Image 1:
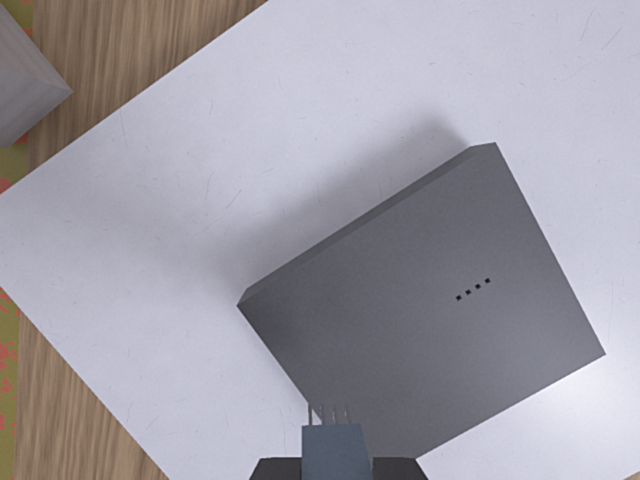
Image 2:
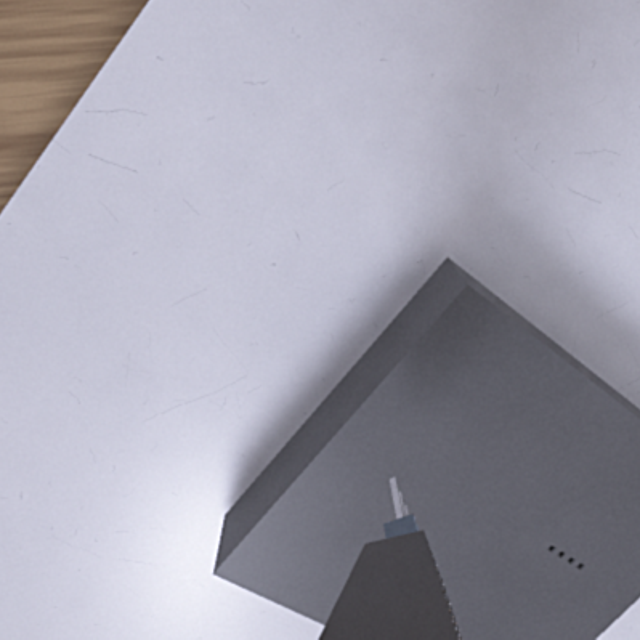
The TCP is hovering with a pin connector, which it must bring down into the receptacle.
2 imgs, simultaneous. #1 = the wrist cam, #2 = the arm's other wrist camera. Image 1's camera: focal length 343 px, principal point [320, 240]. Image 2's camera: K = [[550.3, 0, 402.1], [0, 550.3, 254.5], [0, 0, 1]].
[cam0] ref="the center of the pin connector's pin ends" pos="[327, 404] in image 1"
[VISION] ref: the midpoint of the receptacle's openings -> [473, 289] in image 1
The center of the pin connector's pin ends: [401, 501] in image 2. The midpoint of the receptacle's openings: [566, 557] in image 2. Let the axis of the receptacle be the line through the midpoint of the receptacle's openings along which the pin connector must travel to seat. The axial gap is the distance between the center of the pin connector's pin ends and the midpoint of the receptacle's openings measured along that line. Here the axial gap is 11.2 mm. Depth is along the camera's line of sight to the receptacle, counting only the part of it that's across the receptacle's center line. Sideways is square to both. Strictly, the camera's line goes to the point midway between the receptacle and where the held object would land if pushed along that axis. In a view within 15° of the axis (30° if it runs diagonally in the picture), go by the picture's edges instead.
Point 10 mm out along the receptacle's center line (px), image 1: [495, 305]
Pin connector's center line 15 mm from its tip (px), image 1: [334, 464]
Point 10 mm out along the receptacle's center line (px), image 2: [594, 611]
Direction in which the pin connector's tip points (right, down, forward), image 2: [-0.16, -0.35, 0.92]
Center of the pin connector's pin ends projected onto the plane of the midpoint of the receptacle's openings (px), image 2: [390, 446]
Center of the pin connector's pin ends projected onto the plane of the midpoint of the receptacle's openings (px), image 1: [326, 374]

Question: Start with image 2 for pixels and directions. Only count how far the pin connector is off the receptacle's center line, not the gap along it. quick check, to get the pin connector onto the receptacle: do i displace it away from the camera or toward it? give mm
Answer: away from the camera, 35.3 mm

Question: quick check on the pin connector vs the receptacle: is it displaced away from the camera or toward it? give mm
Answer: toward the camera, 35.3 mm

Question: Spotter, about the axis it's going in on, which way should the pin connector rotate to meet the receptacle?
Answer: Counterclockwise

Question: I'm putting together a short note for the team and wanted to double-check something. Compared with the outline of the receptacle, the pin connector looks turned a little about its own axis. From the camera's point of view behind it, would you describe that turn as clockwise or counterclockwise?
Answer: Clockwise

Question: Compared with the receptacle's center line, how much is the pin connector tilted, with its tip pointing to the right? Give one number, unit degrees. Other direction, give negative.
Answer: 1

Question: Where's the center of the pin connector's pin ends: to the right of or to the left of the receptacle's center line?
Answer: Left
